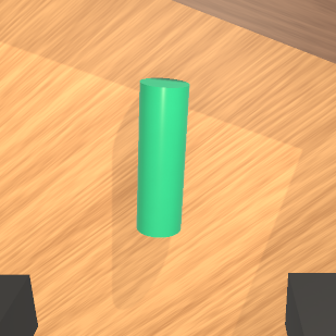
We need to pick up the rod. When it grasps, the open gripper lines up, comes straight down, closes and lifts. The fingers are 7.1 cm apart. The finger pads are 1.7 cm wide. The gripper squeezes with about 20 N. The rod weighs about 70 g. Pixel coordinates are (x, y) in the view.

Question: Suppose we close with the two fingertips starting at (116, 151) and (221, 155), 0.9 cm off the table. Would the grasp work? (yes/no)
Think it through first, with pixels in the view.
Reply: Way in: clear.
The fingers overlap it by 2.2 cm from their tips.
Width at the pads: 3.1 cm
Once gripped, the pads press on it head-on.
Weight: about 70 g
Center of mass: (161, 159), 0.2 cm horizontally from the middle of where it's gripped
The pads can hold that.
Answer: yes
